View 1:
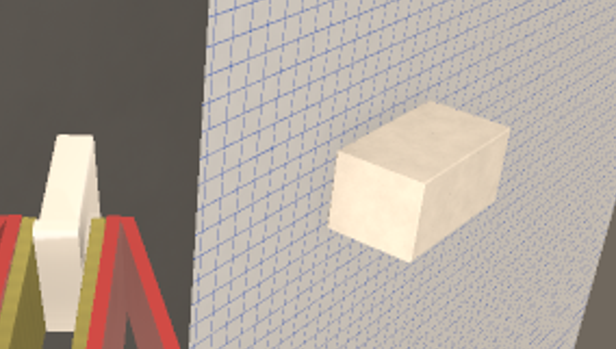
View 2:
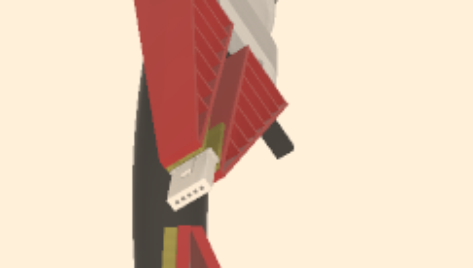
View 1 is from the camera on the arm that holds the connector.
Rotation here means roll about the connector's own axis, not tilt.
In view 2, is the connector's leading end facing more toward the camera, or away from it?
Toward
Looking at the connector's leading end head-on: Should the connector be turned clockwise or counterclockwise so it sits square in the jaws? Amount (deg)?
0 degrees
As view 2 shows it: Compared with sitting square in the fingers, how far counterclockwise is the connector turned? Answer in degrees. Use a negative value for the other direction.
0
